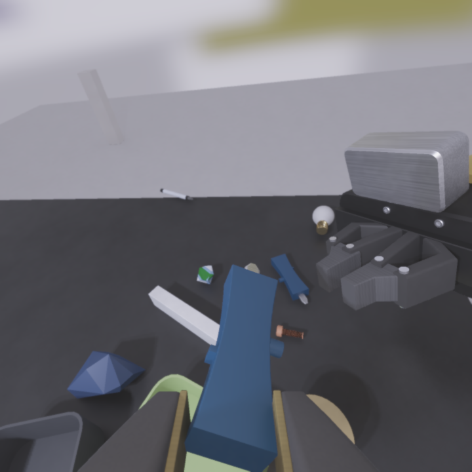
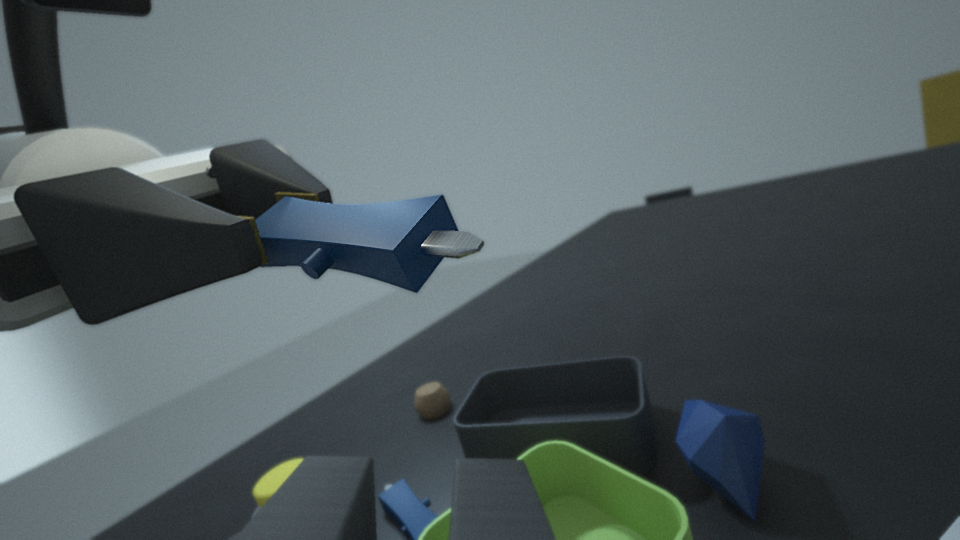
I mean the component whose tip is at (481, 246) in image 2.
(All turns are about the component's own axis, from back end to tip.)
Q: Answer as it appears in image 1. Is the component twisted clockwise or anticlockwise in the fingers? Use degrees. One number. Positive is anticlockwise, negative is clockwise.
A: -18.5
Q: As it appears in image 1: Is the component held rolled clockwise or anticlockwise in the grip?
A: Clockwise
